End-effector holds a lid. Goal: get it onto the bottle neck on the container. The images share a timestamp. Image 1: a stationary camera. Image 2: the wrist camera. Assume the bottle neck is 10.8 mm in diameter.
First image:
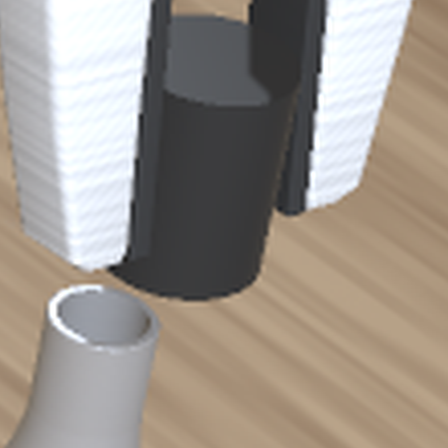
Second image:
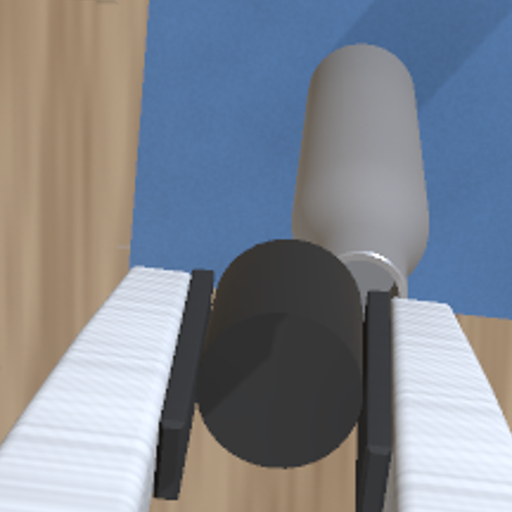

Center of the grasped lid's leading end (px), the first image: x=175, y=254
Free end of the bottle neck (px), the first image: x=103, y=316
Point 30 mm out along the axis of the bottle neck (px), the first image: x=158, y=40
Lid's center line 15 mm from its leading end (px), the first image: x=202, y=118
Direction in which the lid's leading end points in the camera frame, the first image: [-0.11, 0.82, 0.56]
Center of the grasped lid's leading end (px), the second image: x=287, y=308
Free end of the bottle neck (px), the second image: x=359, y=297
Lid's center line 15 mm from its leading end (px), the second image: x=281, y=364
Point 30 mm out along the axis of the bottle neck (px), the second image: x=358, y=415
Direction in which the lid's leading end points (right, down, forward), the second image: [0.05, -0.22, 0.97]
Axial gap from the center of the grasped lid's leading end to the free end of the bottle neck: 0.0047 m
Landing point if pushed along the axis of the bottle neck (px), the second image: x=289, y=292
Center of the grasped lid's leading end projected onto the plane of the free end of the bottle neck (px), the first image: x=166, y=296

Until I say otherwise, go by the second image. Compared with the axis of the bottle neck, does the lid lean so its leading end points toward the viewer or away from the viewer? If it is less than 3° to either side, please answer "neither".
neither

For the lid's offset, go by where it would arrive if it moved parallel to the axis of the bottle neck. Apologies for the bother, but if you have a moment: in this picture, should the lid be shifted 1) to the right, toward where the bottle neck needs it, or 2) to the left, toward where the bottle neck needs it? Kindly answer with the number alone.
1
